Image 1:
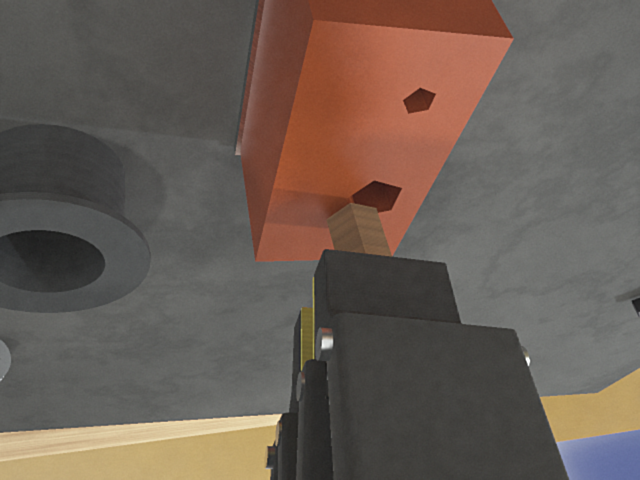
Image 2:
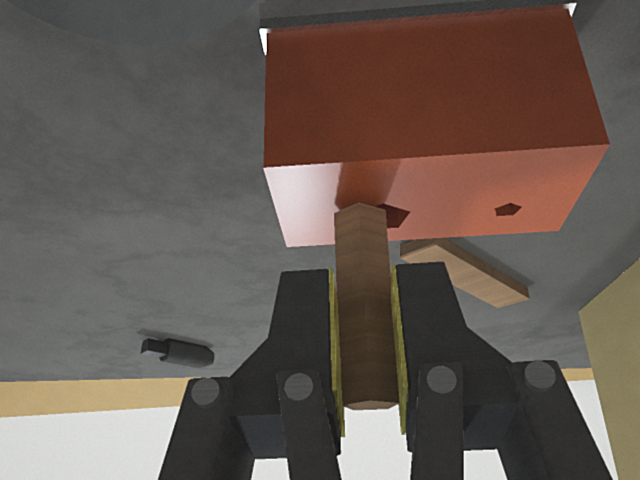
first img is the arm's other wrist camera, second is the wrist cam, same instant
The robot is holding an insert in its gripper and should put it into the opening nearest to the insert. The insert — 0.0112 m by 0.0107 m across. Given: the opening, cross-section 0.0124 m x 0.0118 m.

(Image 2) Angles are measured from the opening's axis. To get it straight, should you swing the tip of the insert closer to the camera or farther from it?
farther

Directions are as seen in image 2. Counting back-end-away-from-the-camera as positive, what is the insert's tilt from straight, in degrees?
2.0 degrees

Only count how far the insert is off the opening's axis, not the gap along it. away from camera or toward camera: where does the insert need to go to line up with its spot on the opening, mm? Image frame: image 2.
away from camera, 4 mm

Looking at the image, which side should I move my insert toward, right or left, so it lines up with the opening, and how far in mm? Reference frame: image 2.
Right, 5 mm

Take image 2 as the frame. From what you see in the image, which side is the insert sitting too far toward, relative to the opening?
The left
